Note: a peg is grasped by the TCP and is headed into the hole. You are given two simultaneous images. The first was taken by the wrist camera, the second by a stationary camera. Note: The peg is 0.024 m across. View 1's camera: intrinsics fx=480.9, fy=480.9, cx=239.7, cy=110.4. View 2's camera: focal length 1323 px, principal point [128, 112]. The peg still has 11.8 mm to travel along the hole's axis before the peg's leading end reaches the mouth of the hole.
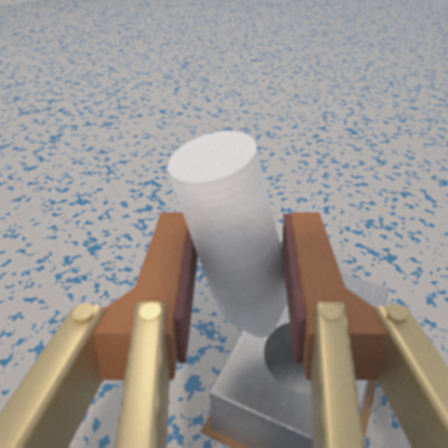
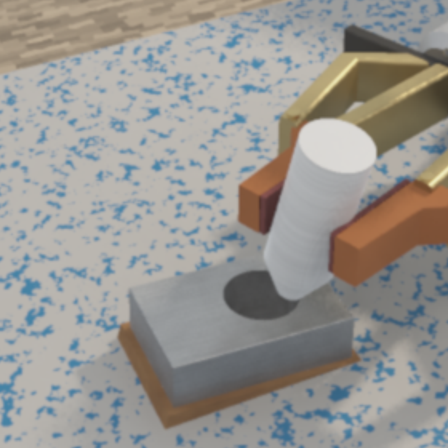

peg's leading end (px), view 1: [262, 324]
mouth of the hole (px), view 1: [303, 354]
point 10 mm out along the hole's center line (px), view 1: [305, 333]
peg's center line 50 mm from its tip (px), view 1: [226, 203]
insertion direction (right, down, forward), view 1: [0.00, 0.90, 0.43]
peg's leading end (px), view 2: [290, 289]
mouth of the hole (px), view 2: [261, 294]
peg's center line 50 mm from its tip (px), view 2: [324, 183]
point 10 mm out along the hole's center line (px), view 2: [262, 272]
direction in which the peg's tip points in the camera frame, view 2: [-0.14, 0.75, 0.65]
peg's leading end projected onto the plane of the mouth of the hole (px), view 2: [289, 315]
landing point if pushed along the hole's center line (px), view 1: [261, 349]

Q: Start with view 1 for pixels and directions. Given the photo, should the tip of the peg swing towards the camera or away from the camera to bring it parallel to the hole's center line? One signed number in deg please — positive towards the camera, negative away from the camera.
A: 2.7

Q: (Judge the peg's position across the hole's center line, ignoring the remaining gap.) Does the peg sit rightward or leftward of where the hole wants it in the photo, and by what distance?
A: Leftward, 14.1 mm

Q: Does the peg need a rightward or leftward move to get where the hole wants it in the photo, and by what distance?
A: Rightward, 14.1 mm

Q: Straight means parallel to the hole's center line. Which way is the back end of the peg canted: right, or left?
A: It's canted left.
